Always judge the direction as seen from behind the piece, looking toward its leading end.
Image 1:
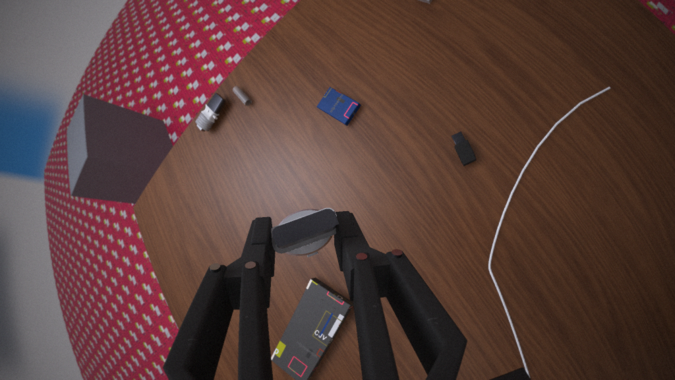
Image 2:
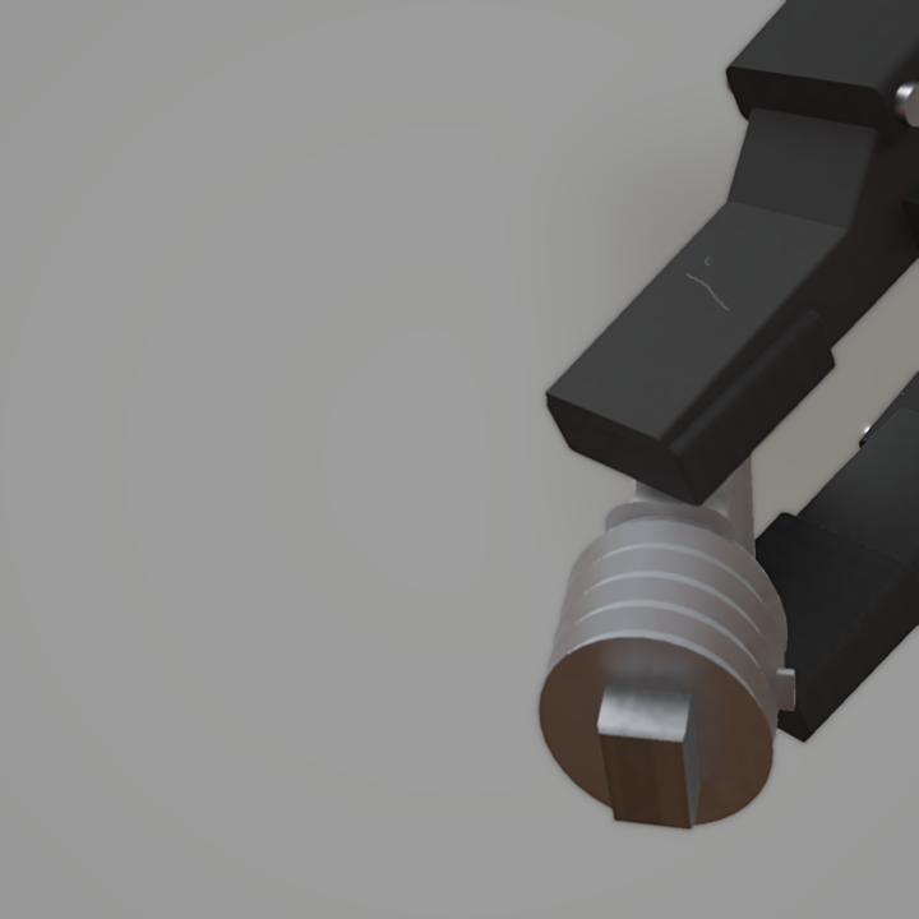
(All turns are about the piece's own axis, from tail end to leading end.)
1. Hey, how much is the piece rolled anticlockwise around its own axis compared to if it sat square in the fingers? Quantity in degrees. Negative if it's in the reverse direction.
16
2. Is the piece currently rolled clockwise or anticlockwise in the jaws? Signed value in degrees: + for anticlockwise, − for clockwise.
16
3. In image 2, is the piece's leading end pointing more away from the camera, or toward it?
Toward
